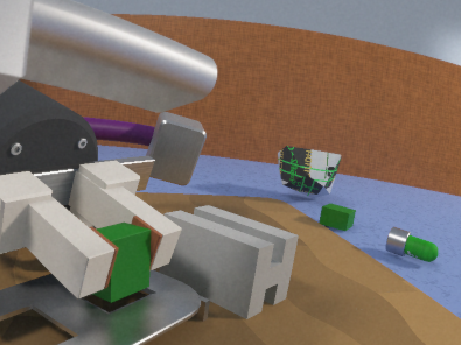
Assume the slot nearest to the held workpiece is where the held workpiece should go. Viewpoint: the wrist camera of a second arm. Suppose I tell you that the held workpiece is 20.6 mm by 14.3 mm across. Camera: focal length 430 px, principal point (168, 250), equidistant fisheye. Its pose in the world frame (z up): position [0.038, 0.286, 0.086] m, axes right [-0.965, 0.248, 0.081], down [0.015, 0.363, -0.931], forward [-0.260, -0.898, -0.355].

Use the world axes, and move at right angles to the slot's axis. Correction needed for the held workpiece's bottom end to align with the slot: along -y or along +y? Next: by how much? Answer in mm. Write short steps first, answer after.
Move right ≈ -0.6 mm, along [-0.99, 0.16, 0.00]
Move farther from the camera ≈ 0.7 mm, along [-0.16, -0.99, 0.00]
y: -0.6 × 0.16 + 0.7 × -0.99 = -0.8 mm
Final answer: -y, 0.8 mm
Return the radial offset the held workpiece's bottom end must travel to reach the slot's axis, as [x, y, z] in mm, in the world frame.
[0.5, -0.8, 0.0]
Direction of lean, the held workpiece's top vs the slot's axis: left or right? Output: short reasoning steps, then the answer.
Bottom at (117, 289)
20 mm back along its center line: (117, 239)
If it were straight, that would be at (119, 240)
The difference has a component of 1.8 px left
At about 2.73 px/mm, that's 1.8 / 2.73 = 0.7 mm
Its top leans asin(0.7 / 20) = 2° that way, so its bottom points right
Final answer: Left
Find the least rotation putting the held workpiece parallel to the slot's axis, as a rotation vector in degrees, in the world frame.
[-3, -2, 0]
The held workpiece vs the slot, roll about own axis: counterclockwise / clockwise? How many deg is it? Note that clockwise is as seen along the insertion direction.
0°
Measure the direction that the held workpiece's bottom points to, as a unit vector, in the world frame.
[-0.03, 0.04, -1.00]
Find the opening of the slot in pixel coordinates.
(115, 293)
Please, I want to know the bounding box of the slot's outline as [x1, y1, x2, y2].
[80, 279, 150, 310]
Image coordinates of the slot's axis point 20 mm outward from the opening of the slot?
(117, 245)
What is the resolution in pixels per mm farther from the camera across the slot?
1.2
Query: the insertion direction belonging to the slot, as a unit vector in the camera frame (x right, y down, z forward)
[-0.08, 0.93, 0.35]
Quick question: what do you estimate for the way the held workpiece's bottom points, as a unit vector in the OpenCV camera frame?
[-0.04, 0.95, 0.32]
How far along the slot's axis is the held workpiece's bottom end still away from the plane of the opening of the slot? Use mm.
2.2 mm
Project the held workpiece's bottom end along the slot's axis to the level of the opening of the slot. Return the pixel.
(117, 294)
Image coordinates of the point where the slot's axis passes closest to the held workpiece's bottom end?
(116, 288)
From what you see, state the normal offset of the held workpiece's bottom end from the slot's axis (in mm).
0.9 mm
